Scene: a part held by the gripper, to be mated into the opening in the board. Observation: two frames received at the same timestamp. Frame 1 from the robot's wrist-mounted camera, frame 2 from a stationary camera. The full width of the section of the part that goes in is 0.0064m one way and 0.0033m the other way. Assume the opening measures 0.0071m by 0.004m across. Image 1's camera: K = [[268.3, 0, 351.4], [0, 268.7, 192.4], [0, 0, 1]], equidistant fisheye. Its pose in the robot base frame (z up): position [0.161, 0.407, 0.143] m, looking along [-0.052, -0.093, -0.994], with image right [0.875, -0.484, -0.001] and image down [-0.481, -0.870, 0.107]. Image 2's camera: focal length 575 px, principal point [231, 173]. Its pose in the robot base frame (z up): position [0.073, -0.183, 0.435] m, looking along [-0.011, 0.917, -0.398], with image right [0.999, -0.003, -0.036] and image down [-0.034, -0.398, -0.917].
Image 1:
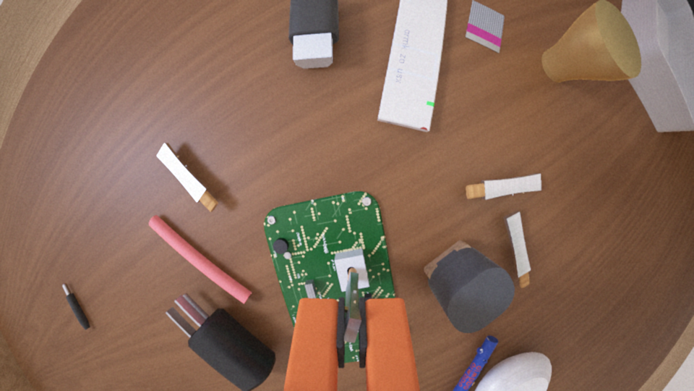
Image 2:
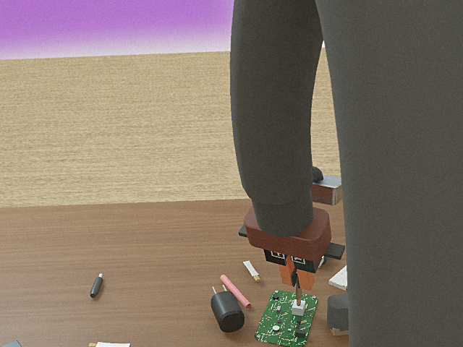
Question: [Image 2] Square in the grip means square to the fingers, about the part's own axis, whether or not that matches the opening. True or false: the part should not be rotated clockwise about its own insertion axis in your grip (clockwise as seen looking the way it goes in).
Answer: True

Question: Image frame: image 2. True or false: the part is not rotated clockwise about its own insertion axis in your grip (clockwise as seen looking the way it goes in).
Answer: False

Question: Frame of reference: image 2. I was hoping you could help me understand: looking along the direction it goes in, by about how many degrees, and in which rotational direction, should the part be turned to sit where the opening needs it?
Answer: 24° counterclockwise

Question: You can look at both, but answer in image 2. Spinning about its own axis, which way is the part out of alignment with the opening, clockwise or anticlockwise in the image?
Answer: It's out clockwise.

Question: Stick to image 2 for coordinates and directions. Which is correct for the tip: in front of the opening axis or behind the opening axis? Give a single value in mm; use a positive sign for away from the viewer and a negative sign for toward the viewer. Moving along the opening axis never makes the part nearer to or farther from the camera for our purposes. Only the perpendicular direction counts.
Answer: 0.0

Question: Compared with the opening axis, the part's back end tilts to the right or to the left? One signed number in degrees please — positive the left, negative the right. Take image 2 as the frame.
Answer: 0

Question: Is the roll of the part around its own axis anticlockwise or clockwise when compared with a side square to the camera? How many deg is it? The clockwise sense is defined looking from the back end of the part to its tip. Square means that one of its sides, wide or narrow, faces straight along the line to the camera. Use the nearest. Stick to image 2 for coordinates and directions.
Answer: Can't tell exactly from this view: somewhere between 68° clockwise and 0°. A closer look or another angle would help.
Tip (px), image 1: [352, 273]
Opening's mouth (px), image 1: [352, 273]
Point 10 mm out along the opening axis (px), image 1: [352, 283]
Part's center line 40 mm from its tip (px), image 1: [352, 323]
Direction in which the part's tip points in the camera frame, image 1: [0.00, -0.11, 0.99]
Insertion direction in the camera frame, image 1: [0.00, -0.11, 0.99]
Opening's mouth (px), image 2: [298, 304]
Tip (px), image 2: [298, 304]
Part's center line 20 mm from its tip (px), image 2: [298, 289]
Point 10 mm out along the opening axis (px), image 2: [298, 296]
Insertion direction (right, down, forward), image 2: [0.04, 0.92, 0.40]
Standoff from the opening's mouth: 0.2 mm
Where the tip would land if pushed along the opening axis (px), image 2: [298, 304]
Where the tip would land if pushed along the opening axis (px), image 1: [352, 273]

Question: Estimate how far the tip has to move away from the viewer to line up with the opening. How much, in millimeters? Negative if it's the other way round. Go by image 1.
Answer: 0.0
